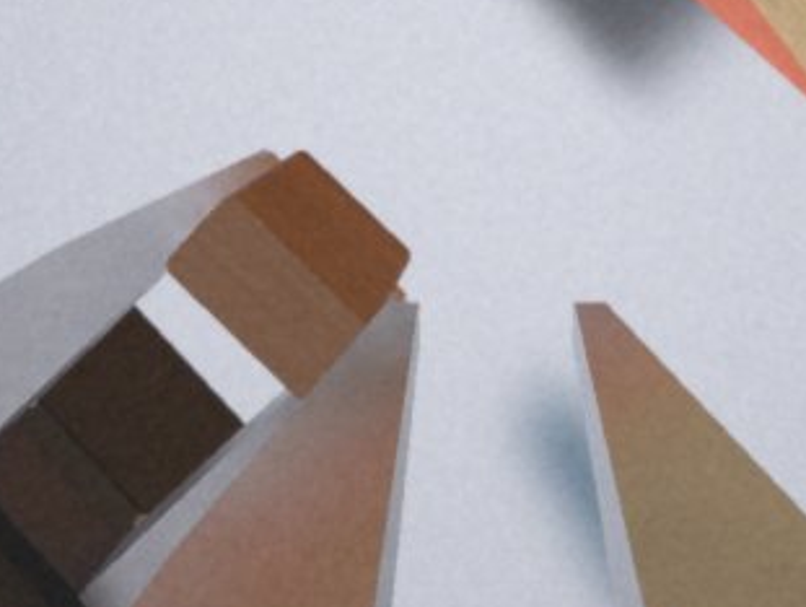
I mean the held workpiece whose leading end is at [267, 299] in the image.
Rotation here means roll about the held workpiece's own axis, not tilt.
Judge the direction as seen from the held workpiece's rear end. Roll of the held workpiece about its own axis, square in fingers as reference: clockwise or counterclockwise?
Clockwise
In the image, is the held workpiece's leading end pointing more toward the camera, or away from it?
Toward
